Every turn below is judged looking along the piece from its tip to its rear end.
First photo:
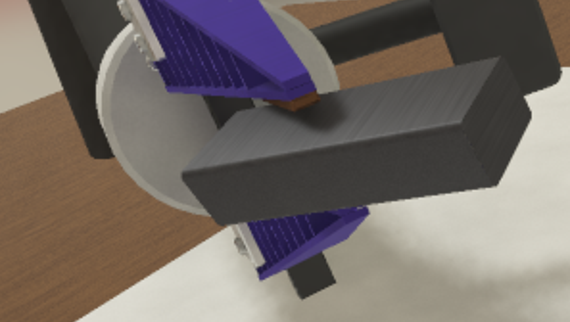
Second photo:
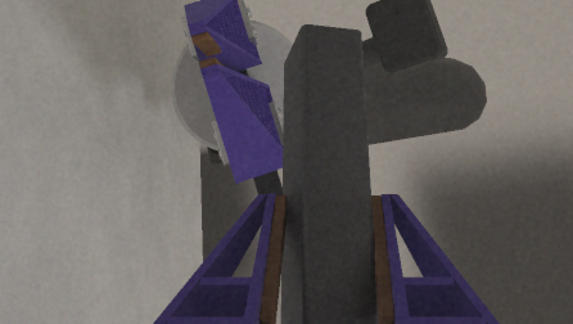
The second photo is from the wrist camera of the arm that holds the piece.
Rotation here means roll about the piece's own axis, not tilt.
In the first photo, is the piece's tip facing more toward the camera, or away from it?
toward
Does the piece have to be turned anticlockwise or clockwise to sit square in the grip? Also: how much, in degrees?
clockwise, 15°
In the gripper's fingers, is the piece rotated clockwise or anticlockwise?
anticlockwise
